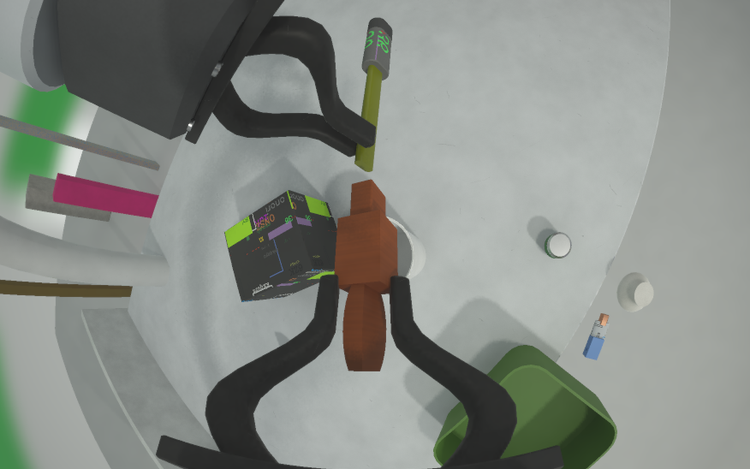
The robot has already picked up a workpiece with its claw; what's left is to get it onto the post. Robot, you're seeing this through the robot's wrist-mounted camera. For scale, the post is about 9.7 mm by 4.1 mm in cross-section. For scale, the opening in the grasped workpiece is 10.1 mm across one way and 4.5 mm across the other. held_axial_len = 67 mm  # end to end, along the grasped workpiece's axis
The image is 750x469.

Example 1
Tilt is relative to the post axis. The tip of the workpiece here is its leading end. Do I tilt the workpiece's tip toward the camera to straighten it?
Yes.

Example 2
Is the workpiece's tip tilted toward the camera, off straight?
No.

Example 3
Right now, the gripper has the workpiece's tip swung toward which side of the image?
Left

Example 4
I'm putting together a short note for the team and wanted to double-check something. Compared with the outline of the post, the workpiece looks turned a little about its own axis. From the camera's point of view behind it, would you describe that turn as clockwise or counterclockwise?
Clockwise

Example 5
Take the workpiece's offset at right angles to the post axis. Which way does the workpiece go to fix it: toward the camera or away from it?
Away from the camera, 3 mm.

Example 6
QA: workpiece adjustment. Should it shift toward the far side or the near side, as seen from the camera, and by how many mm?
Far side, 3 mm

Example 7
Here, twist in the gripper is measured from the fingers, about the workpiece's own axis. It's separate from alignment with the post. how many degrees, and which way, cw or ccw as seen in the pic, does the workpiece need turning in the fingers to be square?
25° cw

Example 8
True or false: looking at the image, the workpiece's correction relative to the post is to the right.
False
